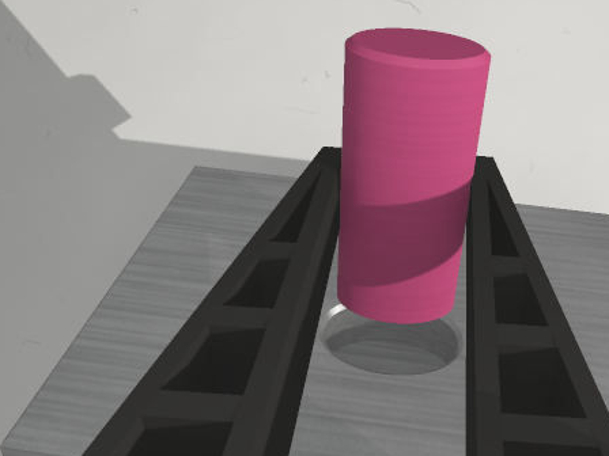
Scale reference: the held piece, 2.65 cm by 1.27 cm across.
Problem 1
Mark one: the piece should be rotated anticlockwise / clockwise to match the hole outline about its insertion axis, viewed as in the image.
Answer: clockwise
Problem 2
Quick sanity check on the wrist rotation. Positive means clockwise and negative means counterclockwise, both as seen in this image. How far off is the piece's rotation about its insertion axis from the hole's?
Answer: -3°
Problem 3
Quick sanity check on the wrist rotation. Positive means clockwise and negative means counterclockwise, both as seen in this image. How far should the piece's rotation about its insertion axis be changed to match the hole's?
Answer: 3°
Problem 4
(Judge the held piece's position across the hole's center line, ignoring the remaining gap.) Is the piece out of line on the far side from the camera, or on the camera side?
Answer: On the far side from the camera, 4.5 mm.
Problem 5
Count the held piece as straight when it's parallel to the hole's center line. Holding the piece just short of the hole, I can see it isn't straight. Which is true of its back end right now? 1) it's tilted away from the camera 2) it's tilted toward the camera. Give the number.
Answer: 2
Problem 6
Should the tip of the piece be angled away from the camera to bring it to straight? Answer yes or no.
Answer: no
